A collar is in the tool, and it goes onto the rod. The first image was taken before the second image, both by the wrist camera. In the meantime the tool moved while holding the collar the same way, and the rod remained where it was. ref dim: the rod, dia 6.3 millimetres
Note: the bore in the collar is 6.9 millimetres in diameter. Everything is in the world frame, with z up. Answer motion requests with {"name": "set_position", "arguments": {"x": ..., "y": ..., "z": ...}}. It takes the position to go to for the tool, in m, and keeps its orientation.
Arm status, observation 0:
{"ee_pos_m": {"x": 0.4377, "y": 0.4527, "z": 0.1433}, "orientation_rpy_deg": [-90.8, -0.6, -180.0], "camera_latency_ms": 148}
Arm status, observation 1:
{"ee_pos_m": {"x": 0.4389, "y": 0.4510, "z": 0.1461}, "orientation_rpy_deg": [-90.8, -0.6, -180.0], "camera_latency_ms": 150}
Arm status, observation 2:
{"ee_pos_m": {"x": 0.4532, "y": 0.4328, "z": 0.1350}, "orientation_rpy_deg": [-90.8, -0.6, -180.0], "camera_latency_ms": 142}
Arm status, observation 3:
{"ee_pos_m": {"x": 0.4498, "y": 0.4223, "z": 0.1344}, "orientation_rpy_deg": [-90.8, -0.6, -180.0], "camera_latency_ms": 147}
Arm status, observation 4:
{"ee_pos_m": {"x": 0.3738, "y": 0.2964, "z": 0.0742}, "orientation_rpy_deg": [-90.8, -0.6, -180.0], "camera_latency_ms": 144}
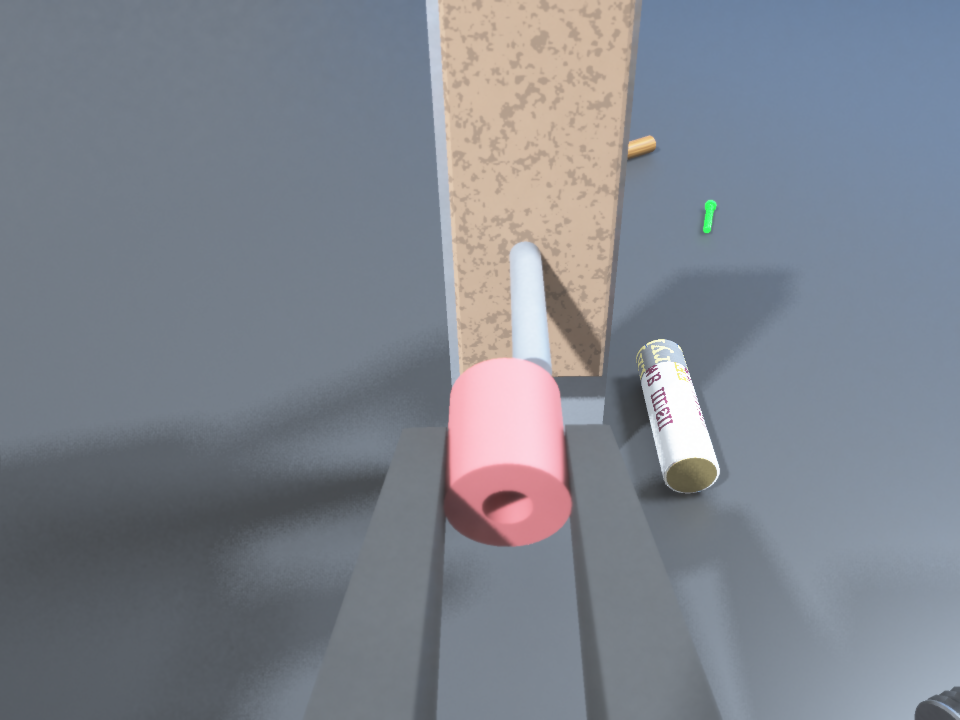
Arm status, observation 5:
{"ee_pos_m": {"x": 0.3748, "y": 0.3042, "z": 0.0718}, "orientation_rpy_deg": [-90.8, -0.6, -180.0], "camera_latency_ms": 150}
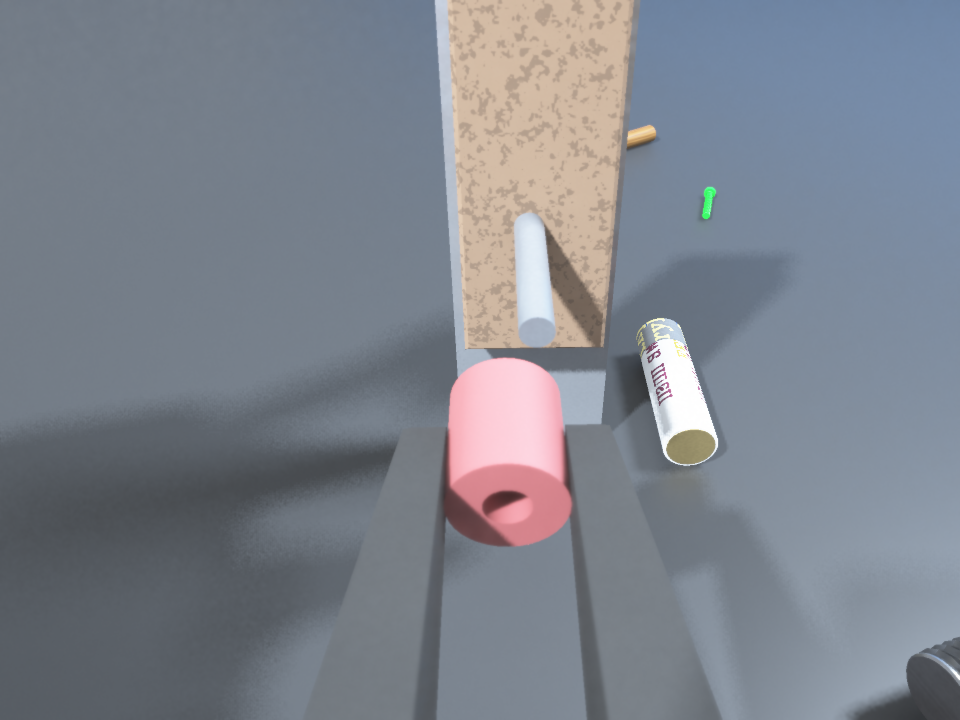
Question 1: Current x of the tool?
0.3748 m
